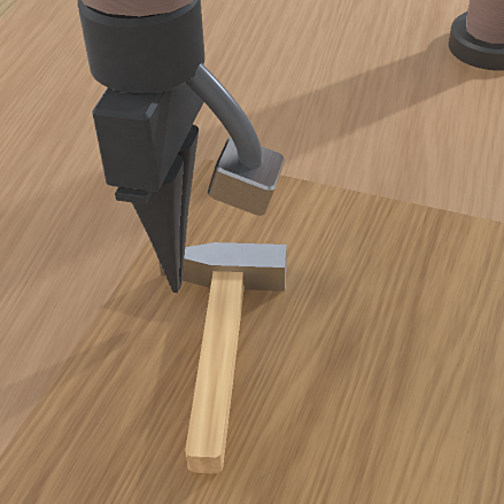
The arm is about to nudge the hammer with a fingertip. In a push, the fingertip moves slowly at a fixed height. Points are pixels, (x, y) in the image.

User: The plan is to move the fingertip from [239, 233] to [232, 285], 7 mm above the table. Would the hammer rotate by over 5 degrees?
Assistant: No.

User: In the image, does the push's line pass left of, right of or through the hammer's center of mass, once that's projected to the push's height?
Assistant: Through it

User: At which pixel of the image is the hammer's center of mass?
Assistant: [232, 275]
